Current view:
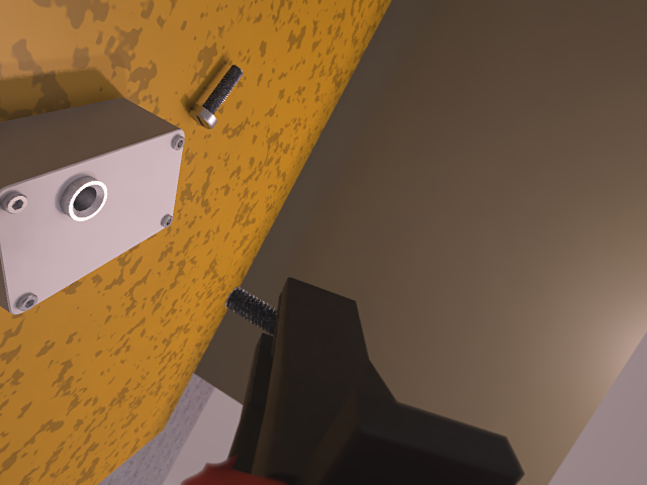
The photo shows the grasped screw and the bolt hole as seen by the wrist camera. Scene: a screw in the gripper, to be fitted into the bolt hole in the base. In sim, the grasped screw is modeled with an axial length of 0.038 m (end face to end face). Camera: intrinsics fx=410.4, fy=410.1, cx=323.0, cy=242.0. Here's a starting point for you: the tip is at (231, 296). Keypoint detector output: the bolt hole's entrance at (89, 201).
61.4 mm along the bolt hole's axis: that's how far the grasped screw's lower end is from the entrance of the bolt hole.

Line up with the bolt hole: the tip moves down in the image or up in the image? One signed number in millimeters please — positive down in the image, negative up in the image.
-2
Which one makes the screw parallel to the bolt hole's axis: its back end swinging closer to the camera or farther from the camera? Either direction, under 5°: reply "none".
none
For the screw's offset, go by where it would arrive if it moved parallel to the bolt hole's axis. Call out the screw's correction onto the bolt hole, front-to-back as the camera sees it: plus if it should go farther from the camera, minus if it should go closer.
+2 mm
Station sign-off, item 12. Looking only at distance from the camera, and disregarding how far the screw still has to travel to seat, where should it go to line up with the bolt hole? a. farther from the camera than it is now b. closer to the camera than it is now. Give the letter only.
a
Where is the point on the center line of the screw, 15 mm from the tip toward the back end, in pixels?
(271, 320)
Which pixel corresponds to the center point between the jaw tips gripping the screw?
(304, 326)
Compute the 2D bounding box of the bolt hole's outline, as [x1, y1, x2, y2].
[77, 188, 100, 213]
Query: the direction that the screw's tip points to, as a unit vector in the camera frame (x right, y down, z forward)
[-0.86, -0.48, 0.15]
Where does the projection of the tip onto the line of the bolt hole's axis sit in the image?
(237, 290)
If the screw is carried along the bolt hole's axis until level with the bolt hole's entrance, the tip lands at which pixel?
(81, 205)
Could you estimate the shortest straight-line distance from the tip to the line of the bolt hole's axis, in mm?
3 mm
